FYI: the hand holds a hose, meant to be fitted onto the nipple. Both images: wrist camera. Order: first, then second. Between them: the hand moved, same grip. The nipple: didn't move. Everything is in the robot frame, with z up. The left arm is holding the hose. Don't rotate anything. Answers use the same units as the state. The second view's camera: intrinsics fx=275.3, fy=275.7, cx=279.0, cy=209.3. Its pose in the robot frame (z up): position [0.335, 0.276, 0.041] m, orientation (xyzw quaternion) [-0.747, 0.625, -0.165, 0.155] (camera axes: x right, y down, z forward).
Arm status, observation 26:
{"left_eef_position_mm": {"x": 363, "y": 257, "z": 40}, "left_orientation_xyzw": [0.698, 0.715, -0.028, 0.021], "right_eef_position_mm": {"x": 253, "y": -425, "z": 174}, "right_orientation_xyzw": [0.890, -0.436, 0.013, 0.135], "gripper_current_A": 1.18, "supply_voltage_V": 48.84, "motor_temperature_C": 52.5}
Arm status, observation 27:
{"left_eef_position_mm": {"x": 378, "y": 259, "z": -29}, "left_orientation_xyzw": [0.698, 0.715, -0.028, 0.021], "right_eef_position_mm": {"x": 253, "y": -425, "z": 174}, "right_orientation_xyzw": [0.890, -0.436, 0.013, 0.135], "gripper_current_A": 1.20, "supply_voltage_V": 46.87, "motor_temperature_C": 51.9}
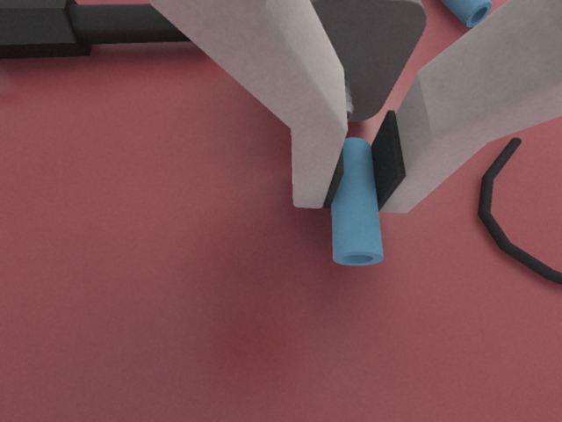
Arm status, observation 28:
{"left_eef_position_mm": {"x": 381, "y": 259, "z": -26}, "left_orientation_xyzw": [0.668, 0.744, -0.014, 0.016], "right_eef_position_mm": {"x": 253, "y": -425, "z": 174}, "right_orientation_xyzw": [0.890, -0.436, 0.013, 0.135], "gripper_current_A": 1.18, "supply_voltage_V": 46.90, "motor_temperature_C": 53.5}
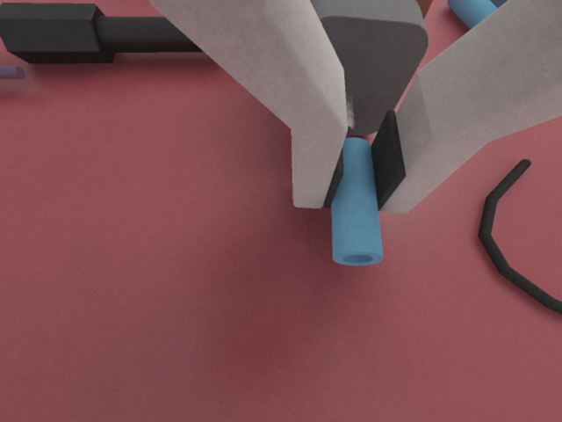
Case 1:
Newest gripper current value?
1.18 A
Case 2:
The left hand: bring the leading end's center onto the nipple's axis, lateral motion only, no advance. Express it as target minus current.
{"x": 0, "y": 2, "z": 0}
